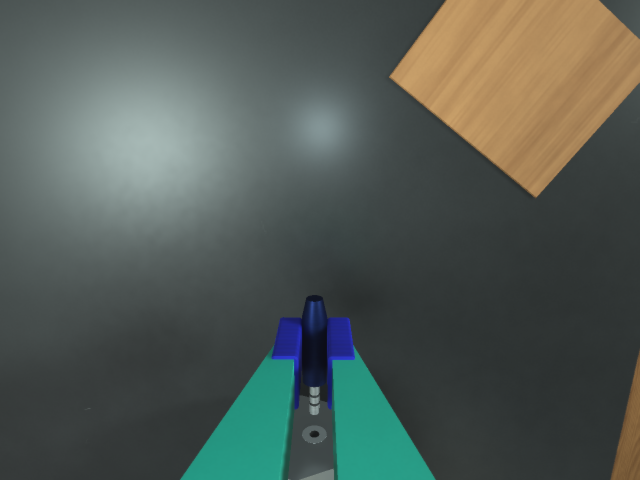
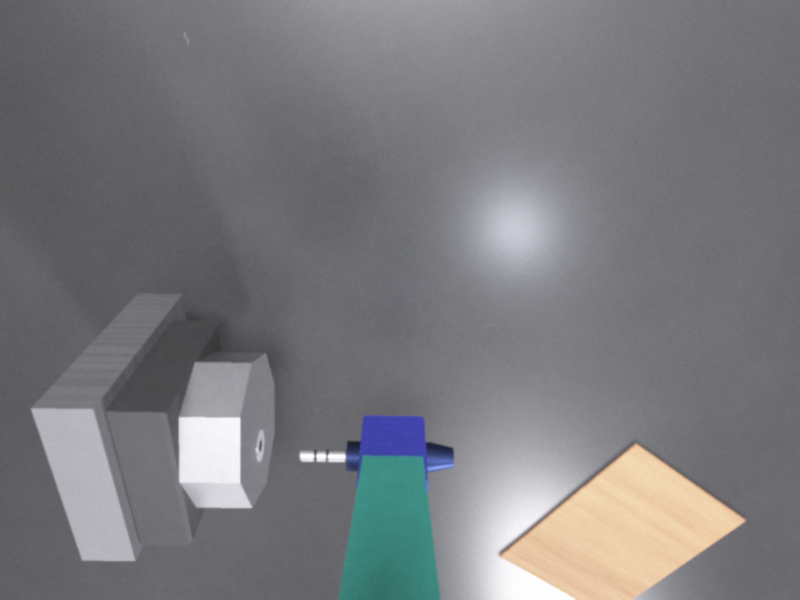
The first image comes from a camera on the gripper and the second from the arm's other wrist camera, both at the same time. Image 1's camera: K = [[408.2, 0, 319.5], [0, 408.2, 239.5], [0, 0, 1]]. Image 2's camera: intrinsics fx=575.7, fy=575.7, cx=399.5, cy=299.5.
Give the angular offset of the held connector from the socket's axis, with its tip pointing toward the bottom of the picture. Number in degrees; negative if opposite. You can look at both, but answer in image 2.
0
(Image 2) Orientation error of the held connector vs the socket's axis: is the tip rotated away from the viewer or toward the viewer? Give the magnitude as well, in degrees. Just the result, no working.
0 degrees
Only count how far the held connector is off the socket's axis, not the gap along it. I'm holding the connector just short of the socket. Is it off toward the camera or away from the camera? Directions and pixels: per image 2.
It's off toward the camera.
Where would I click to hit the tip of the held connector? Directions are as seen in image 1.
[314, 413]
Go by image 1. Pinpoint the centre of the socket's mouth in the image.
[314, 434]
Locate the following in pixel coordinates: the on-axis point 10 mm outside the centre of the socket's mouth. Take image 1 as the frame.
[314, 412]
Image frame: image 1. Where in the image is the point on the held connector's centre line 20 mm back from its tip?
[314, 365]
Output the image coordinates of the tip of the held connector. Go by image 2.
[300, 455]
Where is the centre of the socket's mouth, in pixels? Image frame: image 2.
[260, 445]
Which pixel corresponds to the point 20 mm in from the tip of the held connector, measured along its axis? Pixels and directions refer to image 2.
[367, 456]
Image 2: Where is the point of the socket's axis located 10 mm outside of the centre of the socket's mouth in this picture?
[293, 446]
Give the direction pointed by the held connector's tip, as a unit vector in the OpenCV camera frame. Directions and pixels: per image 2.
[-1.00, -0.01, 0.00]
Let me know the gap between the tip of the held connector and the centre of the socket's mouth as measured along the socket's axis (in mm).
12.7 mm
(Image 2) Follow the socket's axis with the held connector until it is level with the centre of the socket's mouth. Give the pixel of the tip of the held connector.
[257, 454]
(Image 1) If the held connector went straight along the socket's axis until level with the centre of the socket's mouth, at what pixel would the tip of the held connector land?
[314, 441]
